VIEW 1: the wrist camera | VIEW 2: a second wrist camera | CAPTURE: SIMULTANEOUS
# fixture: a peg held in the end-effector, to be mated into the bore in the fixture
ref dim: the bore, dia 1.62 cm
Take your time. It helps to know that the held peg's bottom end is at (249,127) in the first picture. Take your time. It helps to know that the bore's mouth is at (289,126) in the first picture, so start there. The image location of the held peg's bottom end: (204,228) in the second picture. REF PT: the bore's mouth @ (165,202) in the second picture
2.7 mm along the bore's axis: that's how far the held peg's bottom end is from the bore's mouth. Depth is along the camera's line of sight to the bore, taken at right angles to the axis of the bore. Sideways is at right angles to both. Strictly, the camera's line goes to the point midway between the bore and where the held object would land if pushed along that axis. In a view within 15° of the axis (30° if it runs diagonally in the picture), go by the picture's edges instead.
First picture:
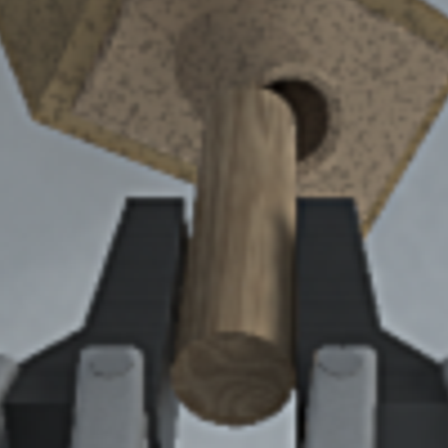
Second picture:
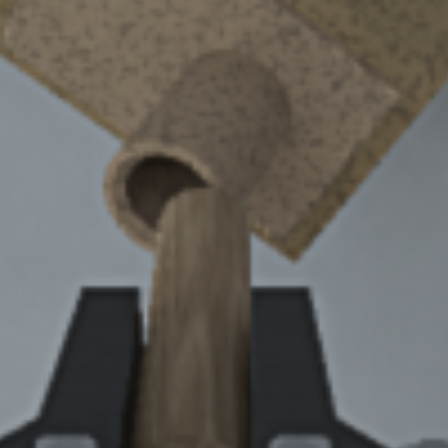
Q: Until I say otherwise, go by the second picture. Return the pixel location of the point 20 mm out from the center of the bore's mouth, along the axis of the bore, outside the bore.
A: (118,269)
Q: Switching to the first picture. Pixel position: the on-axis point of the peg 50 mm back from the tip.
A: (238,307)
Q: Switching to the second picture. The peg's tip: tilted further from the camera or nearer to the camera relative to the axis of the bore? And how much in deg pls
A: Further, 14°
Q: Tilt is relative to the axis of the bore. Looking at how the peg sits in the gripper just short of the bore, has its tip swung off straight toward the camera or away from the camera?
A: Its tip has swung 14° away from the camera.
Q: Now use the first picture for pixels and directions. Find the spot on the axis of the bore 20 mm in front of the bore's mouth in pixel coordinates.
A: (330,173)
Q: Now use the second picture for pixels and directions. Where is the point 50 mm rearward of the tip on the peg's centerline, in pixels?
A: (193,409)
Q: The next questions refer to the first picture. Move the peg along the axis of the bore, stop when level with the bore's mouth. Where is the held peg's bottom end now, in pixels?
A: (244,122)
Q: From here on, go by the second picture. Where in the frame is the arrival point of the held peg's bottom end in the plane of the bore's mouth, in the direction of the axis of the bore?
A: (209,220)
